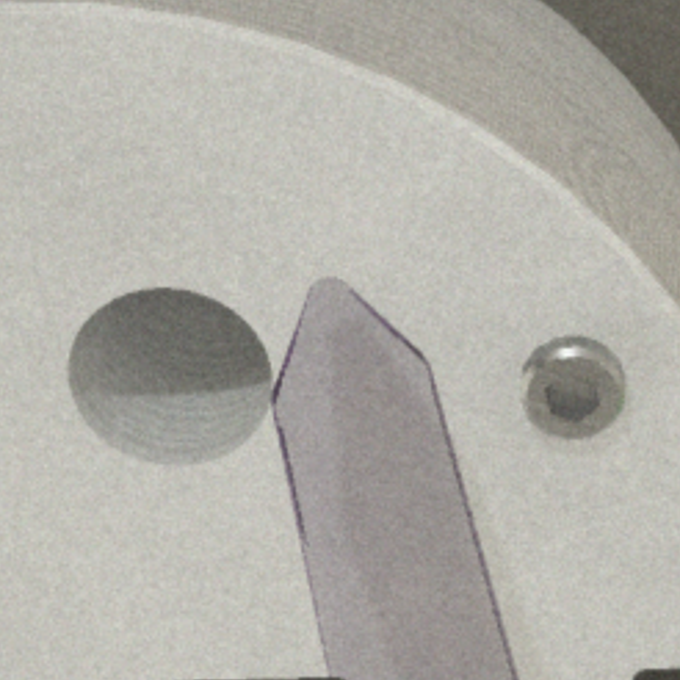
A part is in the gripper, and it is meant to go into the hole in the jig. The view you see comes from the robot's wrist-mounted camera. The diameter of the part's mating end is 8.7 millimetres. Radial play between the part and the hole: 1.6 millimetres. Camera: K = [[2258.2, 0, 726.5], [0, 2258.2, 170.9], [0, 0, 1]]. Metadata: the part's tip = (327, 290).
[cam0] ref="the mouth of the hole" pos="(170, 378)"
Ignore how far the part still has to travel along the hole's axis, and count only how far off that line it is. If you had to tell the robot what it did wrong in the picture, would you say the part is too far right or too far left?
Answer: I'd say it's too far right.

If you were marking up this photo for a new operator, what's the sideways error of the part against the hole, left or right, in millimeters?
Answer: Right, 7.0 mm

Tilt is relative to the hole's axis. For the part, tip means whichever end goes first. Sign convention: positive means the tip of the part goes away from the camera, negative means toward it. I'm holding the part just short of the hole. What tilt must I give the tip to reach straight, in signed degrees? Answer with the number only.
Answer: 13

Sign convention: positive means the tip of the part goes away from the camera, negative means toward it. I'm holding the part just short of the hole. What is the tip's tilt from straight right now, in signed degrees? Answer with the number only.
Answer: -13

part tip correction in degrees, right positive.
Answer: 20

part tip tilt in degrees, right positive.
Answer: -20

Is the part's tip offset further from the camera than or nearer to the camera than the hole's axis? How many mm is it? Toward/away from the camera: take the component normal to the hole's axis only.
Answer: nearer, 9.9 mm

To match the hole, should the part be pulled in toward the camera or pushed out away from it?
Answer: Pushed out
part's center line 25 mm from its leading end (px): (415, 646)
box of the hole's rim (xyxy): [68, 287, 272, 466]
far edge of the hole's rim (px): (145, 461)
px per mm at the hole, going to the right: 17.5
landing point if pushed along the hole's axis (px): (333, 267)
